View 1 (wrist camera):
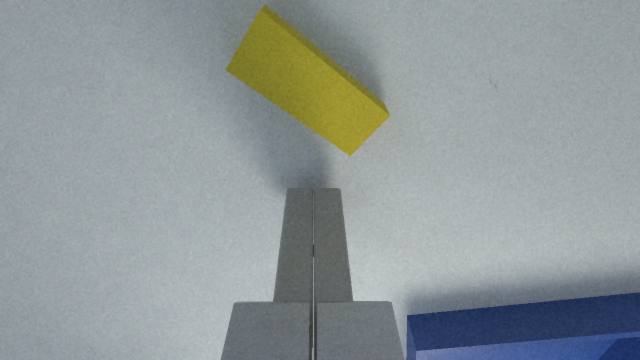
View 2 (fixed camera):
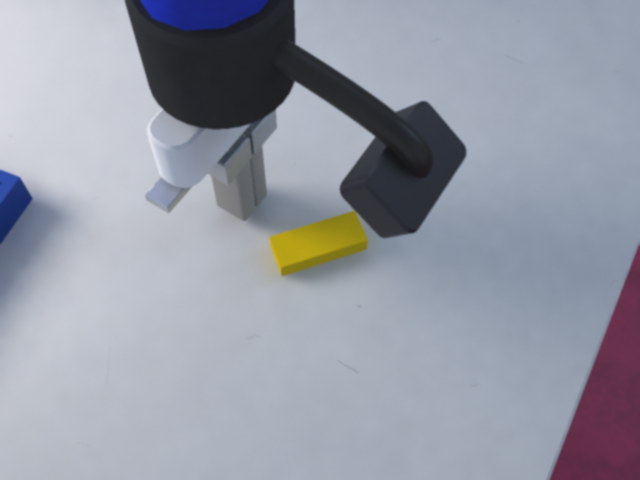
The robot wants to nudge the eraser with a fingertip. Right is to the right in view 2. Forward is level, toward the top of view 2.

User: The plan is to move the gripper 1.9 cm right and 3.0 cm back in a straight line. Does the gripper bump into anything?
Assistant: Yes
